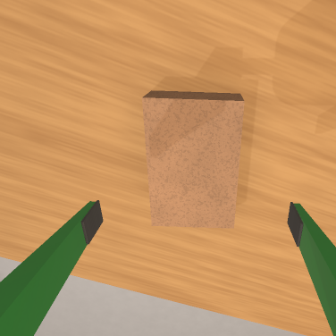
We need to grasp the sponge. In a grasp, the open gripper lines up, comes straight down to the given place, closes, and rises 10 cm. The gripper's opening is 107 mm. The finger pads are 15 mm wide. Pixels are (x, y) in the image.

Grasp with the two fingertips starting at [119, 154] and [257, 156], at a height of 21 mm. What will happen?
It's held firmly, and lifts cleanly.
